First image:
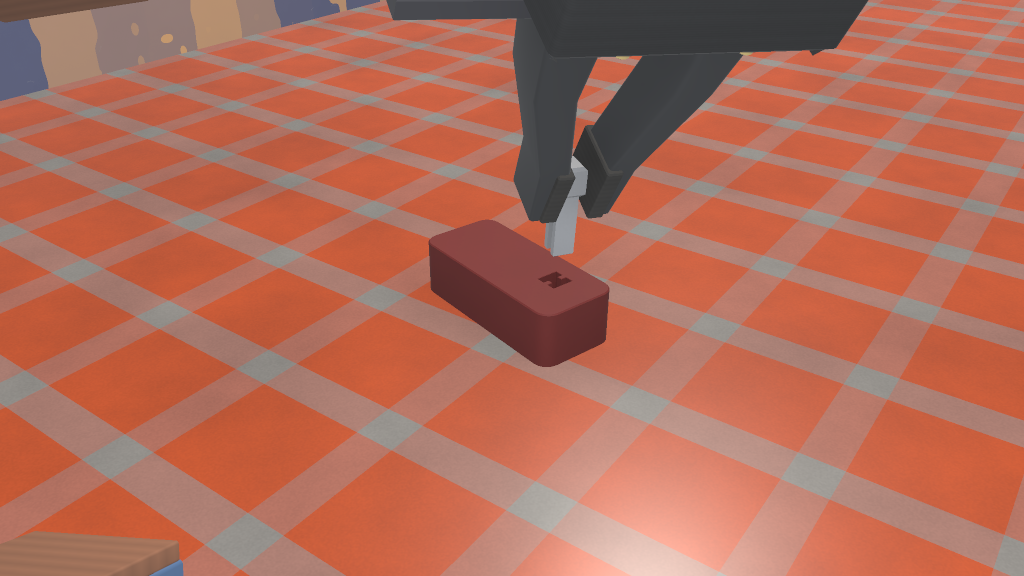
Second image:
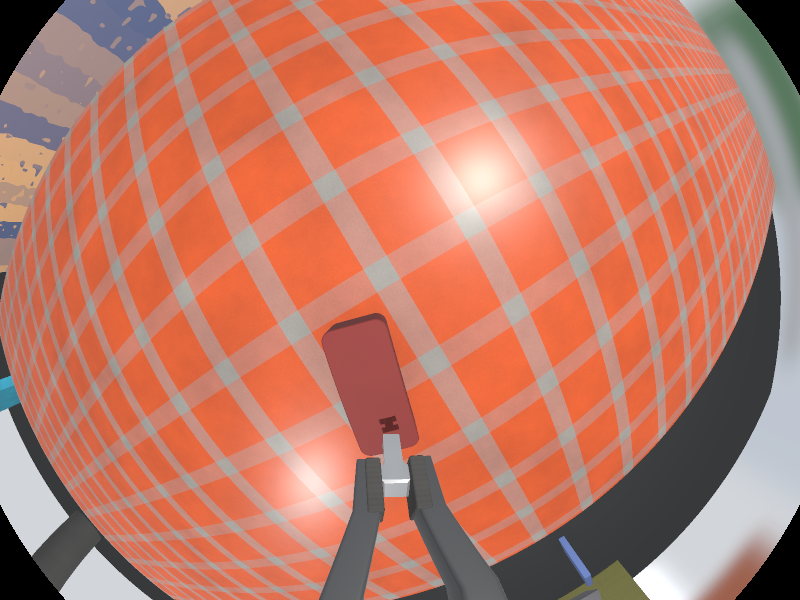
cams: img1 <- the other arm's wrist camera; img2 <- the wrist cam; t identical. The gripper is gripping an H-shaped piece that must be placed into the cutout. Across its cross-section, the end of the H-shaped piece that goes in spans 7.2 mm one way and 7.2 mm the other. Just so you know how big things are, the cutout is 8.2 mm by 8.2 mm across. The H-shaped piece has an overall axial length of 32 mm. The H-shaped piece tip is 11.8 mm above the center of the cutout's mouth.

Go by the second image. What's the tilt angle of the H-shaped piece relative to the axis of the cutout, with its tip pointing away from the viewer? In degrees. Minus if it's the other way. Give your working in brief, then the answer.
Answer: Tip at [390, 439]
30 mm back along its center line: [395, 487]
If it were straight, that would be at [393, 483]
The difference has a component of 4.3 px away from the viewer
At about 1.88 px/mm, that's 4.3 / 1.88 = 2.3 mm
Its rear end leans asin(2.3 / 30) = 4° that way, so its tip points toward the viewer
Final answer: -4
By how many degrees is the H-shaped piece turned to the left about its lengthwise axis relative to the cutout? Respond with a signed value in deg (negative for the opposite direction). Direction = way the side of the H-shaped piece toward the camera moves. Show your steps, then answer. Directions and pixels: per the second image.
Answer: Across its tip, its midline runs from [382, 439] to [398, 439]
Matched to the cutout, that would run from [383, 441] to [398, 437]
So it's rolled about 17° to the right
Final answer: -17
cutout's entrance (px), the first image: [554, 279]
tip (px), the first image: [558, 250]
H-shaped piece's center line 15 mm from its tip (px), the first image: [562, 209]
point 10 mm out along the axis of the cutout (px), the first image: [555, 253]
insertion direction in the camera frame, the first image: [-0.01, 0.86, 0.50]
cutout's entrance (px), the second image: [389, 424]
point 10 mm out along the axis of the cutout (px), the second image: [389, 435]
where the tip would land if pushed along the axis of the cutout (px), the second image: [389, 426]
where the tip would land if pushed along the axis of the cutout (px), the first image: [557, 281]
